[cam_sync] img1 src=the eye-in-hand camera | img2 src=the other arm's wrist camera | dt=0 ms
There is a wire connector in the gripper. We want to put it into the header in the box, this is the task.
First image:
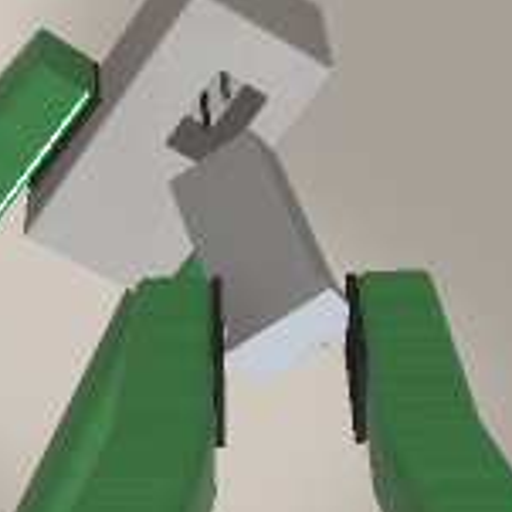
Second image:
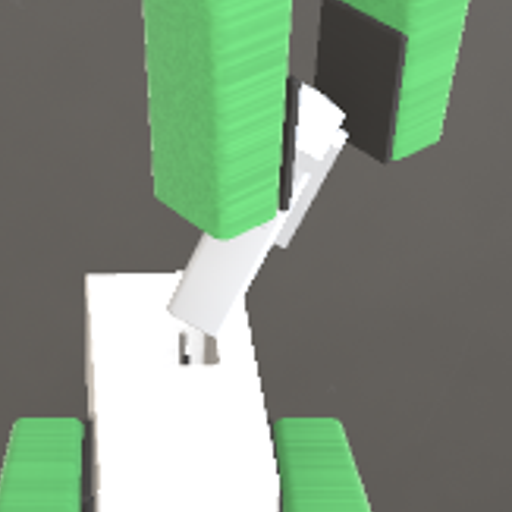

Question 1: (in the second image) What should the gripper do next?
Swing the wire connector's tail end 20.7° left, pivoting on its tip. Twist it 23.0° counterclockwise, as seen from its tail end. Shift the wire connector 2.2 mm left and 1.8 mm away from the camera. Then push it straight in.
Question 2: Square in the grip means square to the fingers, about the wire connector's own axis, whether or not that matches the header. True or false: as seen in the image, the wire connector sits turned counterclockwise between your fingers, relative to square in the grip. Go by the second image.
True
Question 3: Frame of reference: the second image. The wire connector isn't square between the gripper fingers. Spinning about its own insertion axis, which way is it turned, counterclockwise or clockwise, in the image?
counterclockwise
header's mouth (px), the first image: (216, 120)
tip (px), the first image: (222, 168)
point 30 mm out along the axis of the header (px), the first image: (225, 268)
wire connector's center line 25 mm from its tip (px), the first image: (293, 335)
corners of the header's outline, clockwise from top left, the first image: (219, 68), (270, 97), (213, 171), (163, 144)
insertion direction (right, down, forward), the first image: [-0.04, -0.56, 0.83]
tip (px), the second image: (205, 301)
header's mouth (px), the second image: (185, 334)
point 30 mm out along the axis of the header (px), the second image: (193, 97)
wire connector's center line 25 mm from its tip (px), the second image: (302, 118)
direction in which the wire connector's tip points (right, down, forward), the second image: [-0.36, 0.70, 0.61]
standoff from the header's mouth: 6.0 mm
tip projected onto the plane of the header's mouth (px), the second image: (203, 344)
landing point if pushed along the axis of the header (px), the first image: (221, 141)
